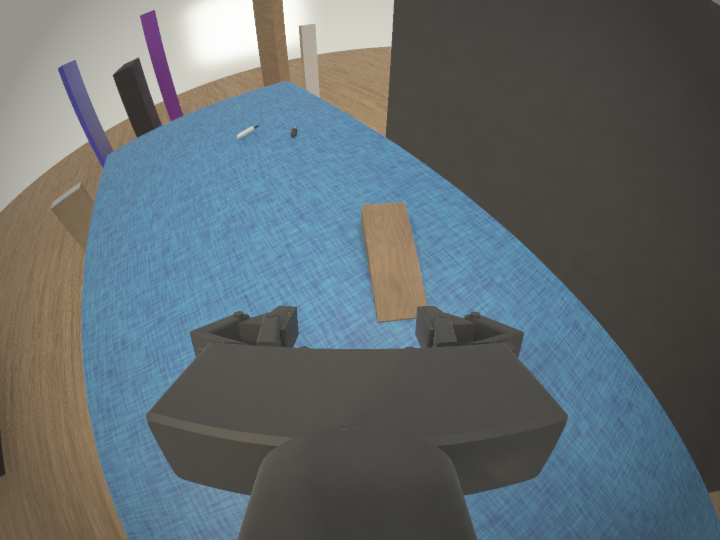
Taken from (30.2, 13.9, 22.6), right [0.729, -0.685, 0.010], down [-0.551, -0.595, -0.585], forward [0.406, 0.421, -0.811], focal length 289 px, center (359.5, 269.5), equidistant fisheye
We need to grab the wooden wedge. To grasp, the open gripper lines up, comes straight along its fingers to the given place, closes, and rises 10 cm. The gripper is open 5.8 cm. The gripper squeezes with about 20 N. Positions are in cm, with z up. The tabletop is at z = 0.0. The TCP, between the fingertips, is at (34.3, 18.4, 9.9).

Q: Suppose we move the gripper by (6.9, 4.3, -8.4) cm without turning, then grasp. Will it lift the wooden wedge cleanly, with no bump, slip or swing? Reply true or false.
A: false

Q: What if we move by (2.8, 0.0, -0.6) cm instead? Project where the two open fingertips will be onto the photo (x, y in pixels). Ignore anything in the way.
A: (341, 293) and (446, 292)

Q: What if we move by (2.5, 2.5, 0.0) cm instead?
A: (307, 262) and (411, 262)

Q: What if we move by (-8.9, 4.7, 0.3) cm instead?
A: (129, 349) and (214, 363)

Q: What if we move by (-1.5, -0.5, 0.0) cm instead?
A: (279, 345) and (402, 346)
